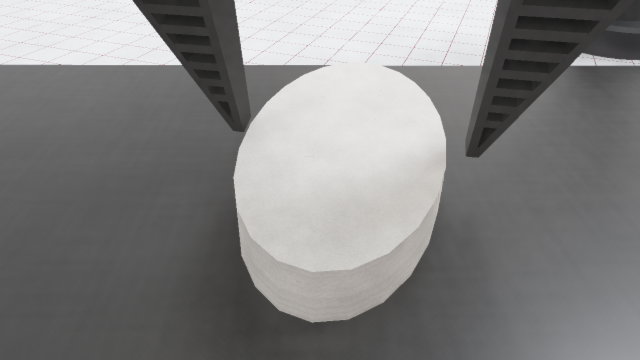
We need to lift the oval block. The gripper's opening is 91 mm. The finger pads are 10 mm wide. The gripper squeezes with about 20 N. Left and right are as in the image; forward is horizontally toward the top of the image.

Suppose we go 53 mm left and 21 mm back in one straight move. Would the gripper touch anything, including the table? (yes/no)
yes
